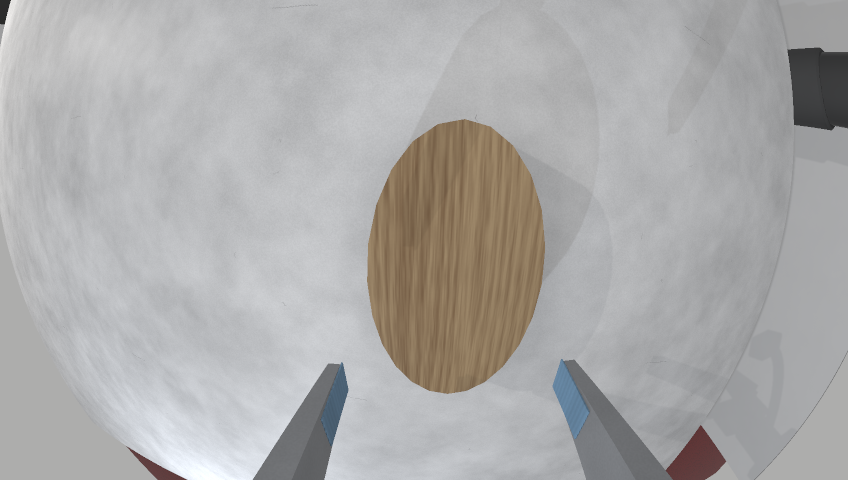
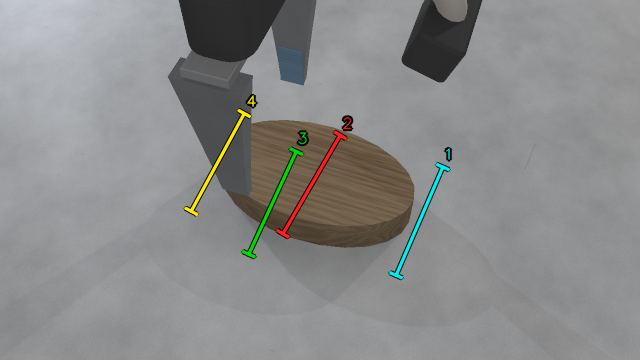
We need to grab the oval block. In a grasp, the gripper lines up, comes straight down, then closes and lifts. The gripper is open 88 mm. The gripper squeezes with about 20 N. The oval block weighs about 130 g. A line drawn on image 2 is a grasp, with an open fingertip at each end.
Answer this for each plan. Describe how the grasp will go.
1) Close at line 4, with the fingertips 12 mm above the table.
It slips out as the fingers close.
